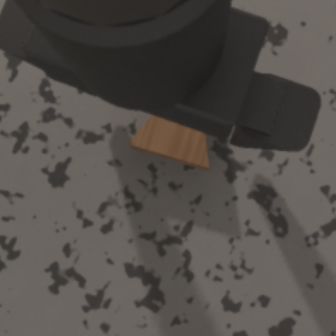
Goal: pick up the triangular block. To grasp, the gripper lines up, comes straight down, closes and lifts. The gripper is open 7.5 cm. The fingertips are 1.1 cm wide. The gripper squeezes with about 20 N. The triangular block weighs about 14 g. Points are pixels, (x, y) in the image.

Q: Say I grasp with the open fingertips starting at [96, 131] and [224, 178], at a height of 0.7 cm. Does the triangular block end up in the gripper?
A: Yes
